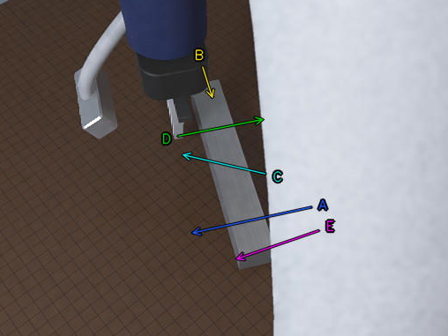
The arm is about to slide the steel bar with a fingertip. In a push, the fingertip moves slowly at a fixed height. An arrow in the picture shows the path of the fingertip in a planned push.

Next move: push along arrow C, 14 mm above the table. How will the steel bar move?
It slides along with almost no turn.
